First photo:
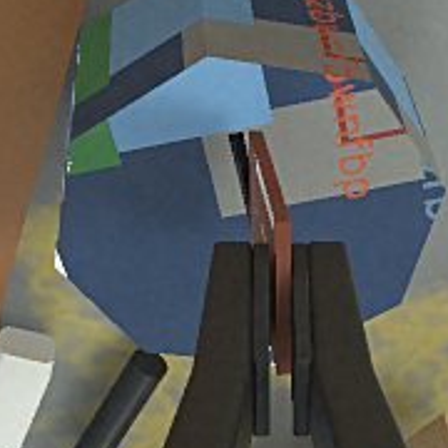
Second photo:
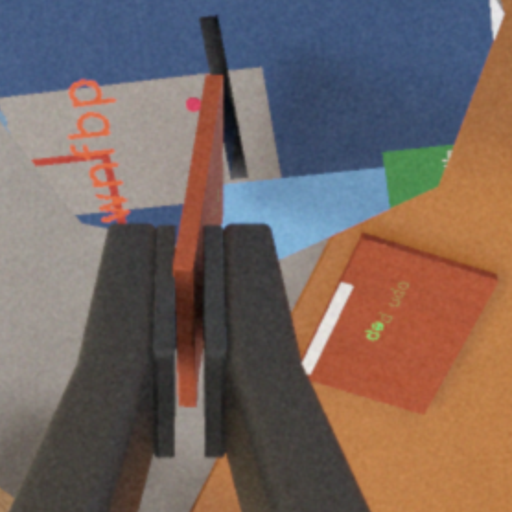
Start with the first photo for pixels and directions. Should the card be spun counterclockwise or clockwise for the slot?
Counterclockwise

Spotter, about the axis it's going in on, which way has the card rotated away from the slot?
Clockwise

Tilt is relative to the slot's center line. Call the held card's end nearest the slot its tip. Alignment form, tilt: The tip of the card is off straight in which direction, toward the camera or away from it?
The tip is off straight by 11° away from the camera.

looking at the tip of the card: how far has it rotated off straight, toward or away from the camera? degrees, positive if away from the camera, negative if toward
+11°

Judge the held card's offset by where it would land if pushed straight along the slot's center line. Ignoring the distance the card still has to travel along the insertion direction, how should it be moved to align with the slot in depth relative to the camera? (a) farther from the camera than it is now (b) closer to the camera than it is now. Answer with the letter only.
a

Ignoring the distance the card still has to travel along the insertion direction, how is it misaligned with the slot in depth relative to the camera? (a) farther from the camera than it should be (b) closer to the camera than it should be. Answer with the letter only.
b

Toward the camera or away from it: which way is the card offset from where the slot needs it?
Toward

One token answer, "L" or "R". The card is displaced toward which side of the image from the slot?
R

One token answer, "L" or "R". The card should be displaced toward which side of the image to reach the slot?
L

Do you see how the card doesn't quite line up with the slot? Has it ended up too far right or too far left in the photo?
It's ended up too far right.

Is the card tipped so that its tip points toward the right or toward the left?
Its tip points toward the left.
